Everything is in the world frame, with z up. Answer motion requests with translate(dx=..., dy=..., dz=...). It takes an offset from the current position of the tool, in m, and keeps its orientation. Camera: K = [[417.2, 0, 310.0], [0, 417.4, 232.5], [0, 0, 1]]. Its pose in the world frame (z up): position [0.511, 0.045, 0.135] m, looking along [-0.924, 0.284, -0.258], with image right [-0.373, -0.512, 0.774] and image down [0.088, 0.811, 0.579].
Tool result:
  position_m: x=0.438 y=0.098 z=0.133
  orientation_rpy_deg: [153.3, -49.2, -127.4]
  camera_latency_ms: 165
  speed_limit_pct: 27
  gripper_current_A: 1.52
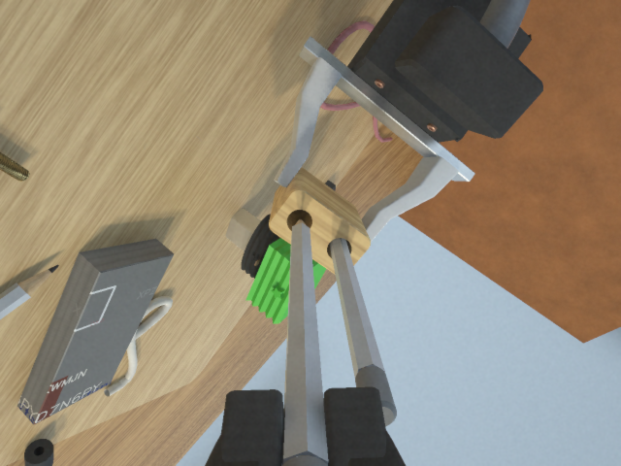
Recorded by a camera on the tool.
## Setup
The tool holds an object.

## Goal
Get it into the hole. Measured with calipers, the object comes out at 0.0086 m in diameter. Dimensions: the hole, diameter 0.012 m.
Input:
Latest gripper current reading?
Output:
1.52 A
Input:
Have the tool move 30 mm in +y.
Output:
translate(dx=0.000, dy=0.030, dz=0.000)
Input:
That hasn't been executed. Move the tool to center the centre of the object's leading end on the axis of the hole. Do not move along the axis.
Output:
translate(dx=0.000, dy=0.001, dz=0.000)
